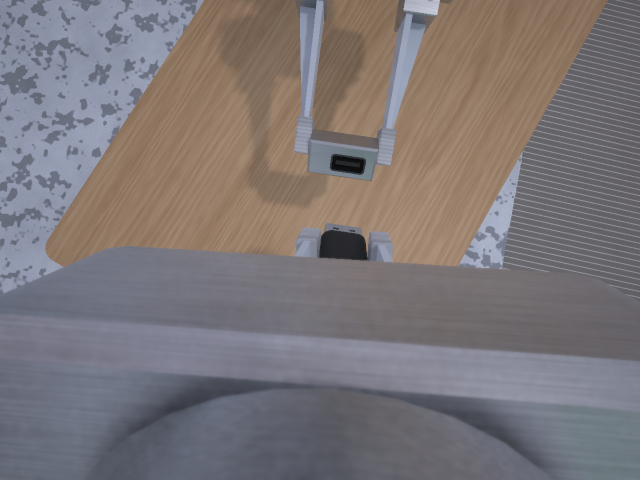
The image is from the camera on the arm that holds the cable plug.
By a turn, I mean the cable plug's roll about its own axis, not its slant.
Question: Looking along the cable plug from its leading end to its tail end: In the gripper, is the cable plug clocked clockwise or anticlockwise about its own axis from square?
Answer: anticlockwise
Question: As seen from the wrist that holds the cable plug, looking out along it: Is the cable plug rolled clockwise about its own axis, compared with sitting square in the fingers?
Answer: yes
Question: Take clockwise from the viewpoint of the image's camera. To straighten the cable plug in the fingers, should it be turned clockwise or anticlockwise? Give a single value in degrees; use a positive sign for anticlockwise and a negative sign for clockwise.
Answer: 9
